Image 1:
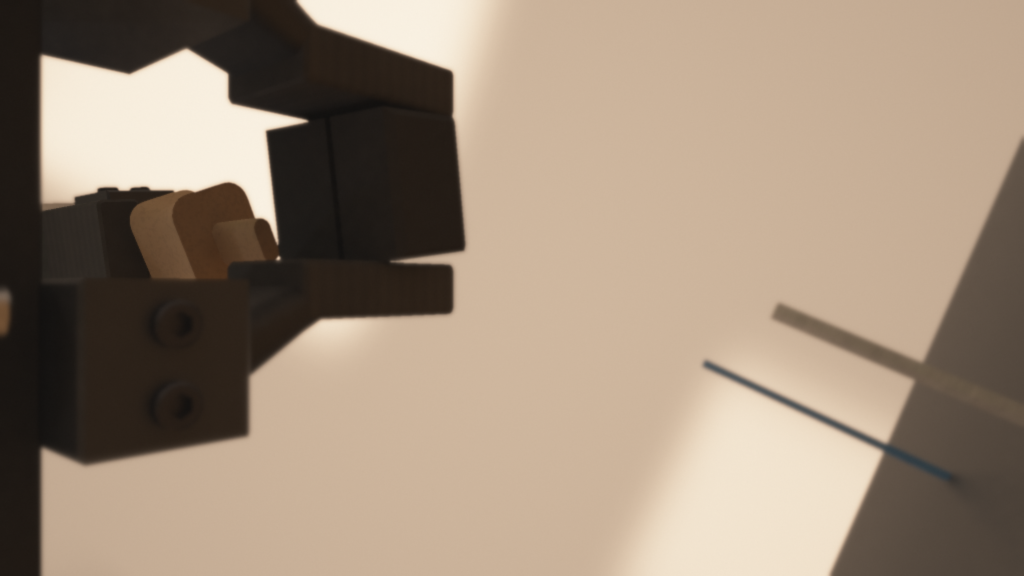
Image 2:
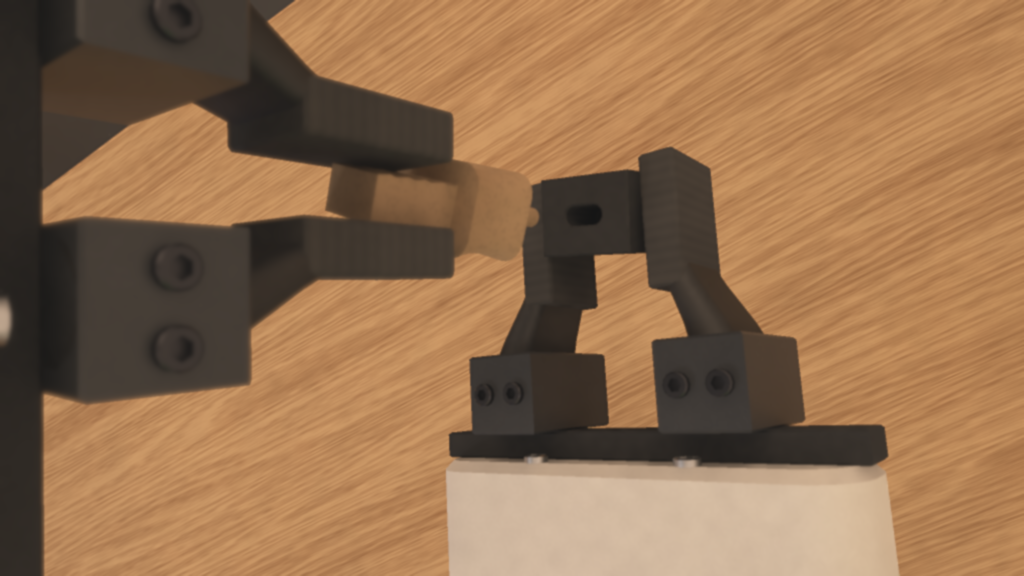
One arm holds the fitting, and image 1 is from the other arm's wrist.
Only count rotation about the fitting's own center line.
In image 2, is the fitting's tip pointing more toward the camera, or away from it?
Away
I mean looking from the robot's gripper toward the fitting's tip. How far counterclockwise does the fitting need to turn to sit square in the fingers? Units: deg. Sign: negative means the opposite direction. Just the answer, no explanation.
+16
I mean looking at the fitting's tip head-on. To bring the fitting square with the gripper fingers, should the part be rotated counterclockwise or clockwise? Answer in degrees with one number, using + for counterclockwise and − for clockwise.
-16
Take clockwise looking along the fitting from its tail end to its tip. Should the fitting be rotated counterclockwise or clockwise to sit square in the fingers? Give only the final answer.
Counterclockwise
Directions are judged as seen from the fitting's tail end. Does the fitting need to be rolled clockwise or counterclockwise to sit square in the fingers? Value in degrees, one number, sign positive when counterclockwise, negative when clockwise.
+16
